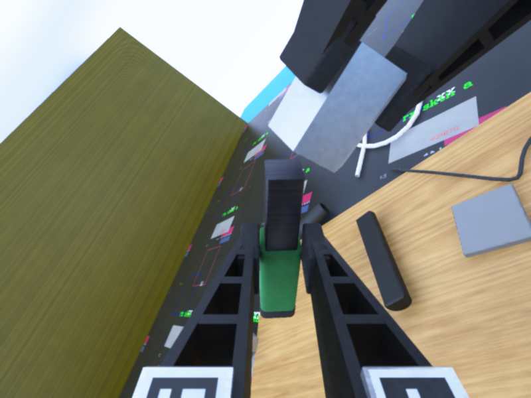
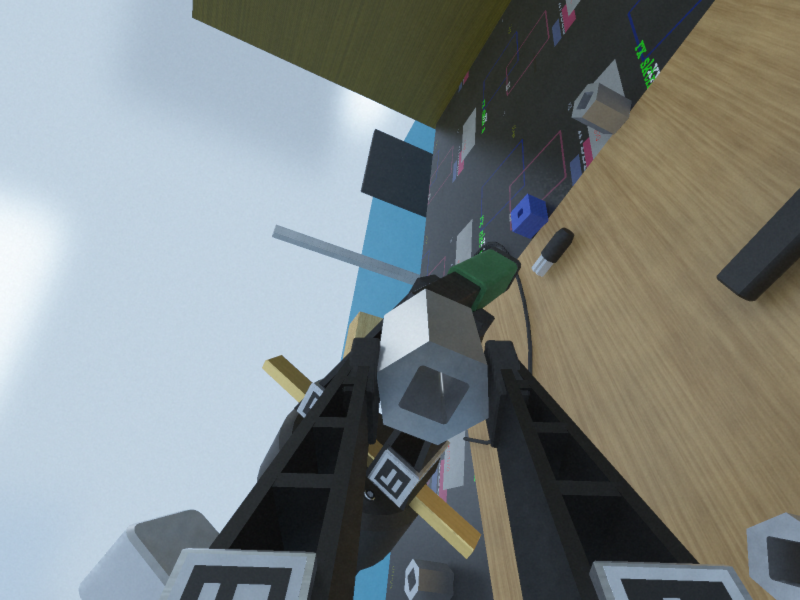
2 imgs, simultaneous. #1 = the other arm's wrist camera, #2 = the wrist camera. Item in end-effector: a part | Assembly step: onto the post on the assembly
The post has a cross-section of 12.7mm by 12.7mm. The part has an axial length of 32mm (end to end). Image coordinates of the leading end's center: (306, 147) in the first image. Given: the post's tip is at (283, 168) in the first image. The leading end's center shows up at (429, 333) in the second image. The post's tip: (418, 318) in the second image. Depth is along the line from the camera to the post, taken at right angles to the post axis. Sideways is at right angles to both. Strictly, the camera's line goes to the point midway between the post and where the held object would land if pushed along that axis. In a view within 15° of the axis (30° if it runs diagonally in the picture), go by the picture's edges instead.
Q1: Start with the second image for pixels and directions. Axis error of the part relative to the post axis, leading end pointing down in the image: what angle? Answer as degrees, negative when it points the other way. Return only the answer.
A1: -23
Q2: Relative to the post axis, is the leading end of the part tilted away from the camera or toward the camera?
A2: Away
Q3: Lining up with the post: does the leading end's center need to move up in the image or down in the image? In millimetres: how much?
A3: Up, 5.8 mm
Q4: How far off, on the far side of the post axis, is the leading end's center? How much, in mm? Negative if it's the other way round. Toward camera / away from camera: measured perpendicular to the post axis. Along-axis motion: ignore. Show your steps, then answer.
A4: The second image: leading end at (429, 333), post at (418, 318)
The first image: leading end at (306, 147), post at (283, 168)
Let g be the gap along the axis, d the offset away from the second image's camera, and s the offset downward in the second image
s ≈ 5.8 mm
In the second image it looks -0.3 mm out along the axis: 0.56 g + 0.83 d - 0.03 s = -0.3
In the first image it looks 7.5 mm out along the axis: 0.85 g - 0.5 d - 0.17 s = 7.5
Solving: g = 7.1 mm, d = -4.9 mm
Answer: -4.9
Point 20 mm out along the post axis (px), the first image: (286, 111)
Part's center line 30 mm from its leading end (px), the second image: (433, 391)
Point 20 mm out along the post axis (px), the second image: (385, 338)
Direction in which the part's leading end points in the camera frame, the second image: [0.03, -0.39, 0.92]
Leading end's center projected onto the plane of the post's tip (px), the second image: (439, 326)
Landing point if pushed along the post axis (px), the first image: (304, 165)
